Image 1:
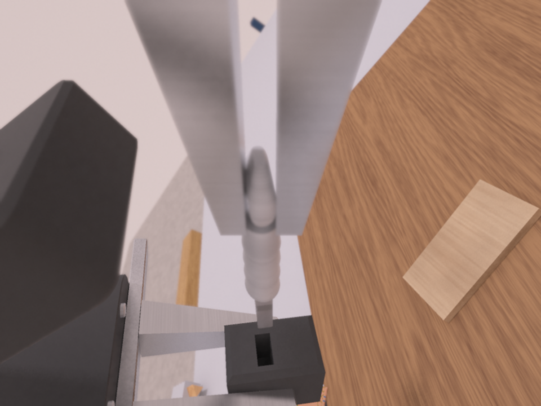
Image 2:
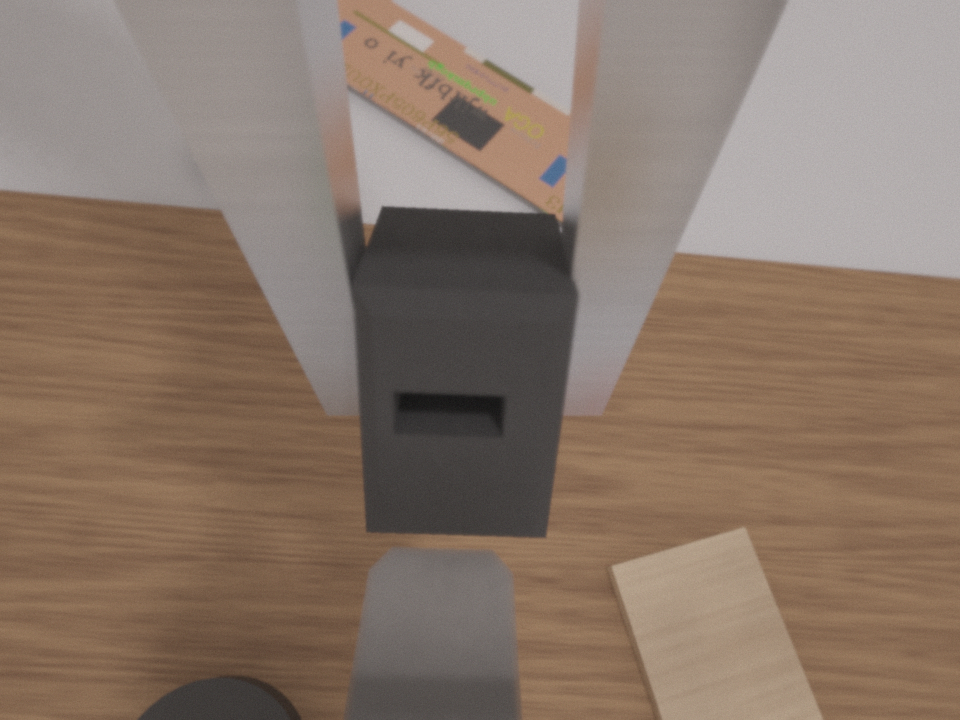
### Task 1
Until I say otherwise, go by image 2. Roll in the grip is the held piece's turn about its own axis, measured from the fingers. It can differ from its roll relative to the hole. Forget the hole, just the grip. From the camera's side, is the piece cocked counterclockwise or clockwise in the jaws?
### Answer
counterclockwise
